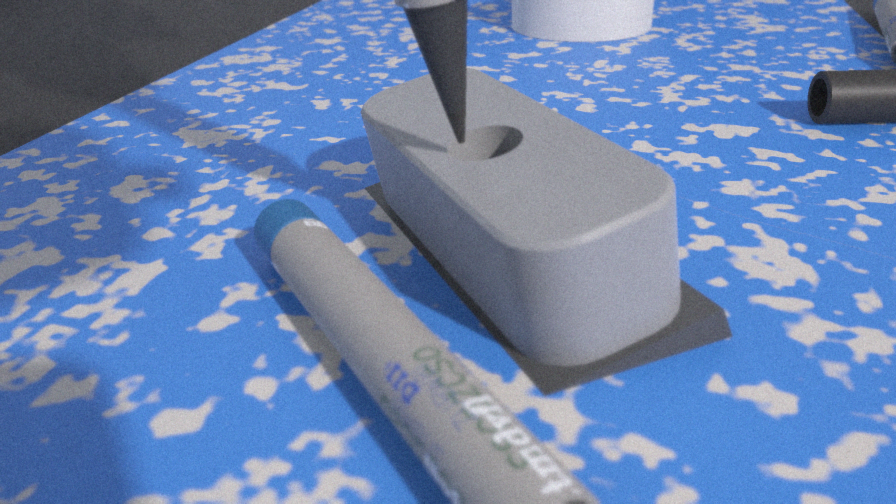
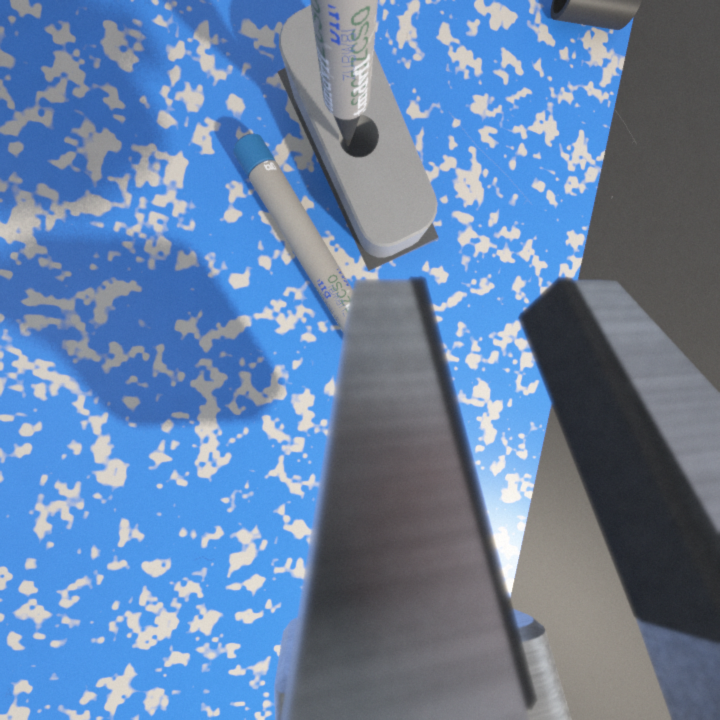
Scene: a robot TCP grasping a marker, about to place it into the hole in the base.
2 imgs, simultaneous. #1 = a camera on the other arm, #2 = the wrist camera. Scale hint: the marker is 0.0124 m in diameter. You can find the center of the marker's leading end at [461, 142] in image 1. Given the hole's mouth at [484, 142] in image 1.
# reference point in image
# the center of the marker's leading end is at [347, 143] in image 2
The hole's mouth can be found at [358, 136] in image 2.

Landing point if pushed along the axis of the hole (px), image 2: [348, 147]
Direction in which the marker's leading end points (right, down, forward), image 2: [-0.02, -0.13, 0.99]
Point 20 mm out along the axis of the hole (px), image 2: [358, 97]
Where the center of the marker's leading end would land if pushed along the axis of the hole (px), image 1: [464, 155]

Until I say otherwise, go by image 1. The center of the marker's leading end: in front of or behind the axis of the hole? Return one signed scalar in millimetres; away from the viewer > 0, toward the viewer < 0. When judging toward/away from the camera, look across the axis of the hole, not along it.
-3
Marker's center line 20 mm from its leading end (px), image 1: [440, 29]
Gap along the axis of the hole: 3 mm
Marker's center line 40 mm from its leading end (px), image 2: [345, 49]

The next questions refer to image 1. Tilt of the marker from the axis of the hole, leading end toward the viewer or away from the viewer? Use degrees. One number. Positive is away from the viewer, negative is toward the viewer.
1

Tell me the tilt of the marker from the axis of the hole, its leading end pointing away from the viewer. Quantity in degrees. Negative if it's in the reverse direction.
1
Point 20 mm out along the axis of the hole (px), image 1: [463, 33]

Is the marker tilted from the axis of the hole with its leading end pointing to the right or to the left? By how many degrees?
Left, 1°
